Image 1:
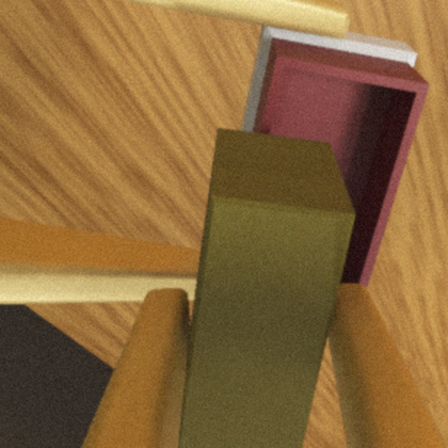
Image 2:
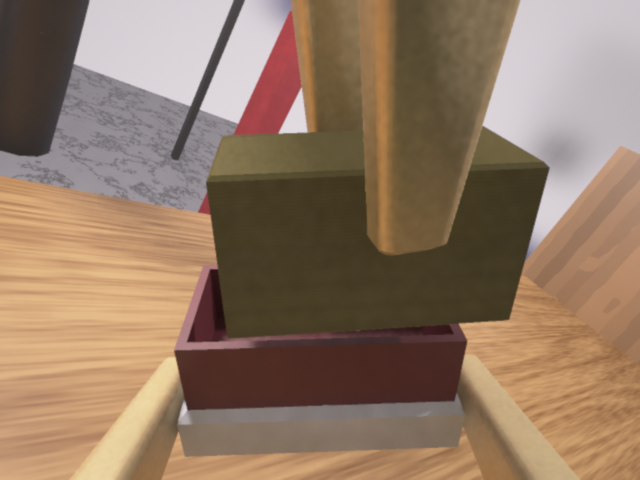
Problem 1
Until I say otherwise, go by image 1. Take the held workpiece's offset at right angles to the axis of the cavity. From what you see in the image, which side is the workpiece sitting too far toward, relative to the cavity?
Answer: The left
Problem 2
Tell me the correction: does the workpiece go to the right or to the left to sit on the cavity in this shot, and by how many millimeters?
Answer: To the right, 10.8 millimeters
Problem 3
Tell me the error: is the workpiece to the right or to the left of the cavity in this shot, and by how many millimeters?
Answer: To the left, 10.8 millimeters
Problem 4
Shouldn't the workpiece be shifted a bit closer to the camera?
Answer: Yes
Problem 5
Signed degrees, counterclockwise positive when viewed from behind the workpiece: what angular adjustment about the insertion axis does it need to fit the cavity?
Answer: -3
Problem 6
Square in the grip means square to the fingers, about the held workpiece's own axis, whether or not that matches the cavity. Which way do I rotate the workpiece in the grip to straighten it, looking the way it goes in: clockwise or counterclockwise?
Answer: counterclockwise
